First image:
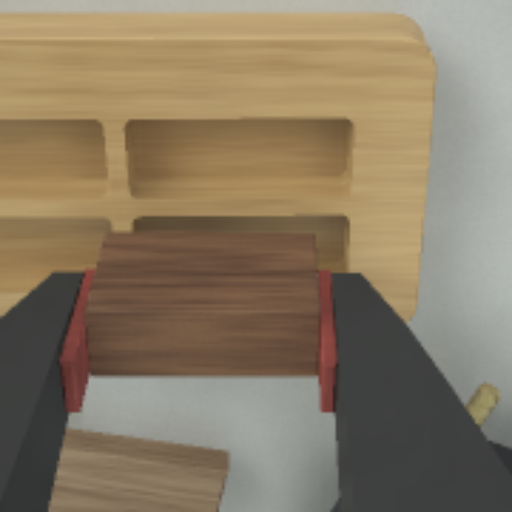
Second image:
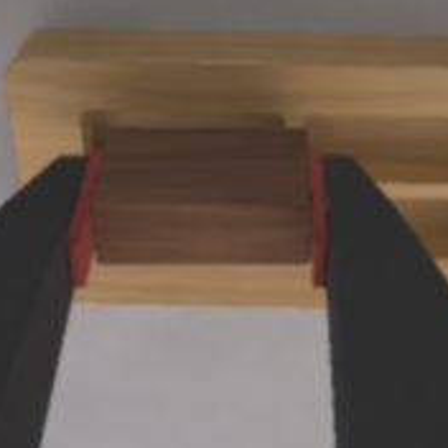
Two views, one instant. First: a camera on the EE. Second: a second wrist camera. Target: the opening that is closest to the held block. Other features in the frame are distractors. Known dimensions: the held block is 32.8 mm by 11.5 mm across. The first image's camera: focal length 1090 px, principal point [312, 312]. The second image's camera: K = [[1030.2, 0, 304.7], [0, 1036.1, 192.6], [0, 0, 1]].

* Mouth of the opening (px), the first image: [242, 252]
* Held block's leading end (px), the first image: [211, 263]
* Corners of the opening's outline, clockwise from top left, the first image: [131, 216], [350, 214], [347, 286], [136, 289]
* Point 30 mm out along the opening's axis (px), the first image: [242, 359]
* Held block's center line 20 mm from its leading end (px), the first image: [204, 334]
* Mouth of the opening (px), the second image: [183, 146]
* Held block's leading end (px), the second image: [209, 157]
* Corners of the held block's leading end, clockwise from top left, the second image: [109, 126], [307, 127], [306, 186], [115, 185]
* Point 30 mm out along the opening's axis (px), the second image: [162, 250]
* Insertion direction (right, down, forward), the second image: [0.01, -0.55, 0.84]
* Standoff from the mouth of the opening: 3.4 mm
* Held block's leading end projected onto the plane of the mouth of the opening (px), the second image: [211, 146]
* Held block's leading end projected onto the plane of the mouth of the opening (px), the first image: [212, 253]
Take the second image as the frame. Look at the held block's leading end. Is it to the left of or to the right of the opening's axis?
Right
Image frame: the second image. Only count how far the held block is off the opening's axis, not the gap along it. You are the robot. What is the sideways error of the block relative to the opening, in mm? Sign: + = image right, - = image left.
+4.7 mm
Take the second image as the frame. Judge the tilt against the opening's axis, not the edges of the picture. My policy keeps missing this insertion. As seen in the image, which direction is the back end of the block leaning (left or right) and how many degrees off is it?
Right, 2 degrees
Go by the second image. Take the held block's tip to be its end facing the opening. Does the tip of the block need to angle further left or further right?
Further right
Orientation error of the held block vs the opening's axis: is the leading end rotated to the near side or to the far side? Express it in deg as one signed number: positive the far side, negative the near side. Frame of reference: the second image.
1
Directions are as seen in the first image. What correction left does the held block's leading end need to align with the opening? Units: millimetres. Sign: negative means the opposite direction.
-4.8
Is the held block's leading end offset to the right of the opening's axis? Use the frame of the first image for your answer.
No
